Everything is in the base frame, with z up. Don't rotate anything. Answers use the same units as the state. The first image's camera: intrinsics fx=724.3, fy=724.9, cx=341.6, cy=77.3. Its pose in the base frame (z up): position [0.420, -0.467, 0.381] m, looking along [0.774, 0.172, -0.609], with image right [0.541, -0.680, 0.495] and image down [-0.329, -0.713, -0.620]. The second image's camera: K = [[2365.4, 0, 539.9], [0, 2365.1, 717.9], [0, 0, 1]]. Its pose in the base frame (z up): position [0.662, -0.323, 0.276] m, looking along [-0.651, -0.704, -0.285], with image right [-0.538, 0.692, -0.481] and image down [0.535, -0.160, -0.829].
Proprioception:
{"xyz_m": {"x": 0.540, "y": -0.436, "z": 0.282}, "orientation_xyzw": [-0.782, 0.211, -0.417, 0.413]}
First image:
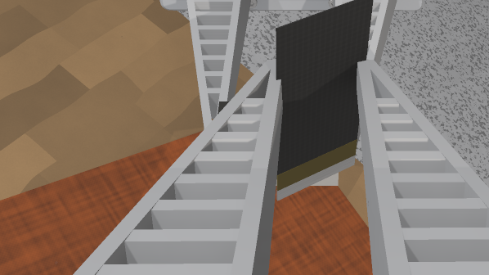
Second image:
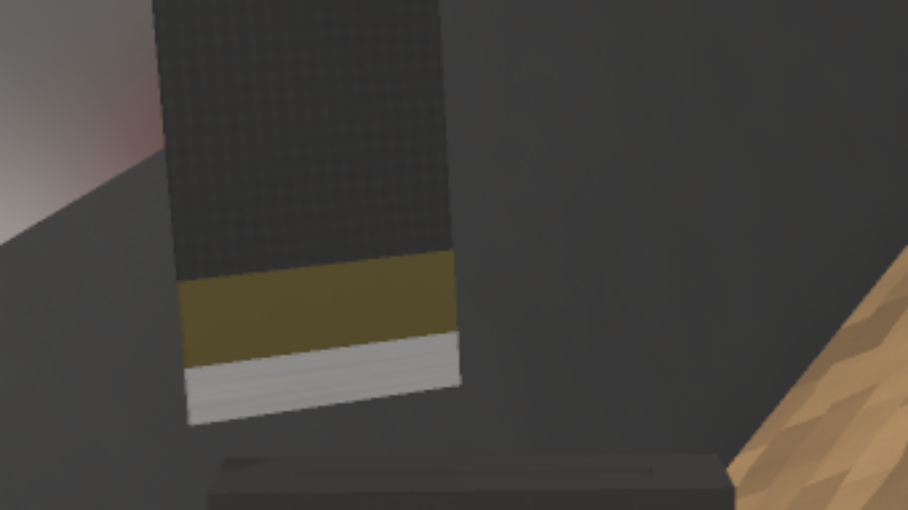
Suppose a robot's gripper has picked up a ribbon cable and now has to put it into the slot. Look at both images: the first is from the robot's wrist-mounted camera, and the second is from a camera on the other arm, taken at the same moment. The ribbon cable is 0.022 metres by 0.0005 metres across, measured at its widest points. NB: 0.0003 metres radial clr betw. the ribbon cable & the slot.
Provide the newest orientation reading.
[-0.782, 0.211, -0.417, 0.413]
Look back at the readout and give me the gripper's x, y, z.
{"x": 0.540, "y": -0.436, "z": 0.282}
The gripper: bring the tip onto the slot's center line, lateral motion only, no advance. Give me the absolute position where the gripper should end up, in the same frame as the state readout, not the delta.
{"x": 0.551, "y": -0.415, "z": 0.277}
